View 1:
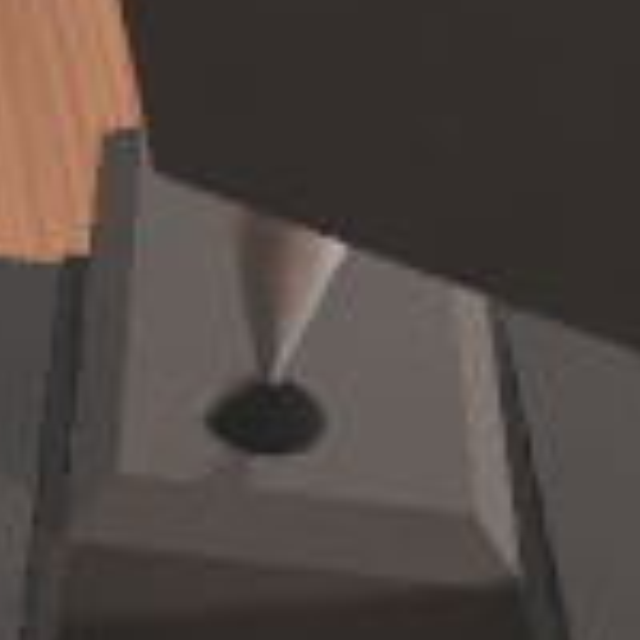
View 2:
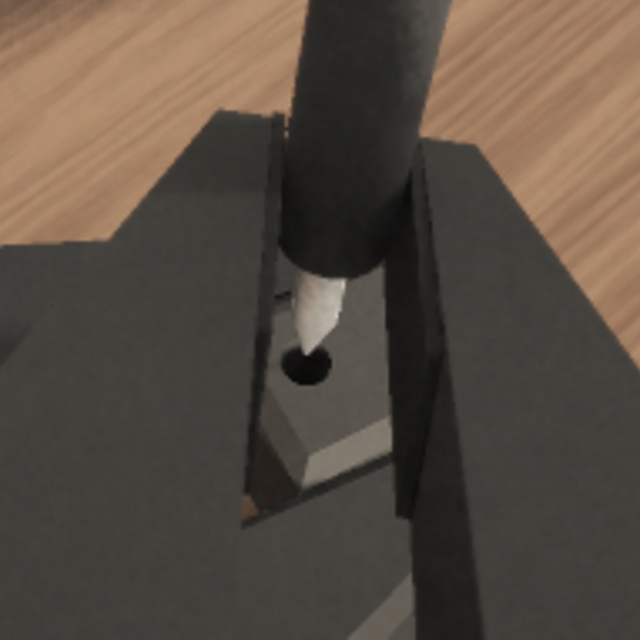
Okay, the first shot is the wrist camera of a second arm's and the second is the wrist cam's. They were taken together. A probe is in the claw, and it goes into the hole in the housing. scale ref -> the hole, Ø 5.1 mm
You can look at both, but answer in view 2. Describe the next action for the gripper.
It's lined up and straight, so guide it straight in.
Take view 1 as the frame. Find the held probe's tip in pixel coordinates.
(268, 378)
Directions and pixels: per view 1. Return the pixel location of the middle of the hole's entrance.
(262, 414)
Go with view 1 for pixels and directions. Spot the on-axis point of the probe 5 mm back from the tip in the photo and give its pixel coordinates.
(282, 274)
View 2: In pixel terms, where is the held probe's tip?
(306, 351)
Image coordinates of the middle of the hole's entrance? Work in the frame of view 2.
(305, 361)
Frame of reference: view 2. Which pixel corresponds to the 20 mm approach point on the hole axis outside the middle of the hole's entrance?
(329, 241)
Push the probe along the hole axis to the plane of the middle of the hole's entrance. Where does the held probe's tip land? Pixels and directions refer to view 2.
(304, 362)
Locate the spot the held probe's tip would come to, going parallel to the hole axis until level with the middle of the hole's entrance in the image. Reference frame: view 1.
(262, 416)
